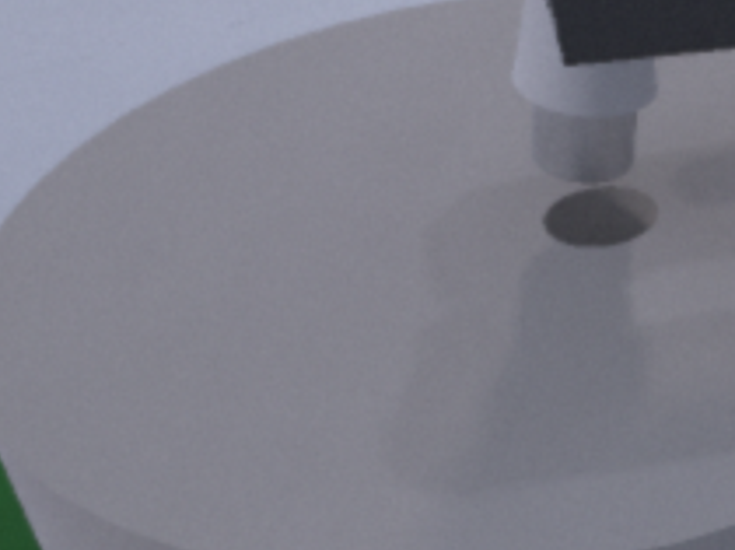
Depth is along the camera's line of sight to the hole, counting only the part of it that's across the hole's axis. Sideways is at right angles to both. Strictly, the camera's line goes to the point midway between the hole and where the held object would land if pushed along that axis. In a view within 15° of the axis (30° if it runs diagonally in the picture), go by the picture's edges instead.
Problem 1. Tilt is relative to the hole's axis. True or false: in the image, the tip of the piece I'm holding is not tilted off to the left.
False

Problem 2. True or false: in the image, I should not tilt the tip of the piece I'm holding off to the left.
True

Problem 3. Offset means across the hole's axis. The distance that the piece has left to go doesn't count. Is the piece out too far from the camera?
Yes

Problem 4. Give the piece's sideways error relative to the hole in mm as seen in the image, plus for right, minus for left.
-1 mm

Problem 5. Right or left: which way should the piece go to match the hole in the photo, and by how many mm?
Right, 1 mm

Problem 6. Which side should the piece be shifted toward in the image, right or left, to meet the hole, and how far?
Right, 1 mm
